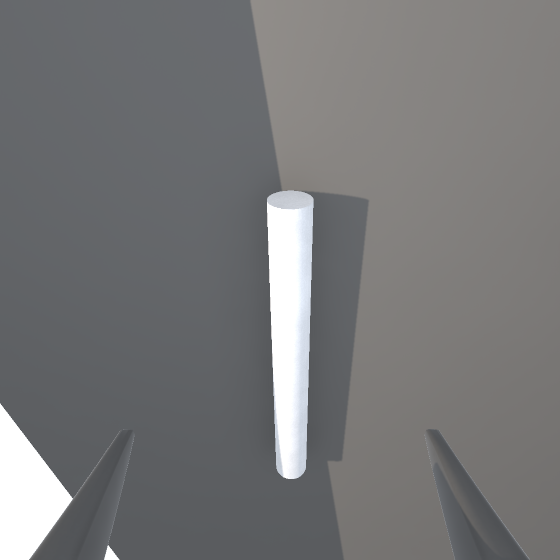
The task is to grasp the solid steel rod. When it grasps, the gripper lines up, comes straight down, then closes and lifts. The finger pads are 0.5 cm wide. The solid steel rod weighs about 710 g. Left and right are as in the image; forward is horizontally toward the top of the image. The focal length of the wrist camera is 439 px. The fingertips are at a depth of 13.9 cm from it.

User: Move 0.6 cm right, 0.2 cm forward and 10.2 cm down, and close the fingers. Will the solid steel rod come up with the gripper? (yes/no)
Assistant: no

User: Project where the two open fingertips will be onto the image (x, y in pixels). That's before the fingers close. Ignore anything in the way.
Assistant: [200, 258] and [382, 258]

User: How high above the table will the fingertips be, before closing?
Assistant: 2.2 cm
